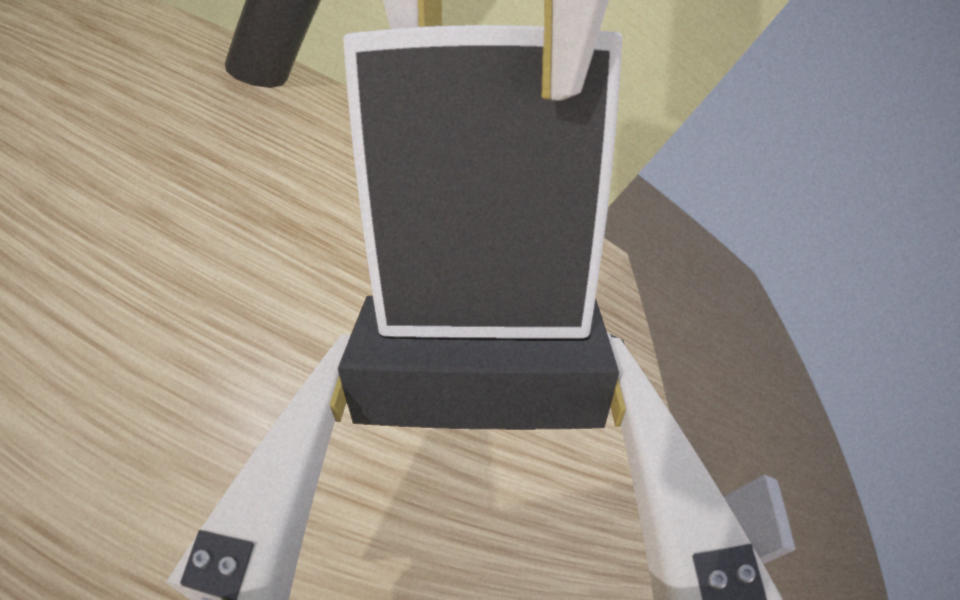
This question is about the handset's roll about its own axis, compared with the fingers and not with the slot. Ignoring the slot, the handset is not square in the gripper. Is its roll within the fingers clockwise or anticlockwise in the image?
Anticlockwise
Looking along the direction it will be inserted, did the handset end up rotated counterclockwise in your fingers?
Yes
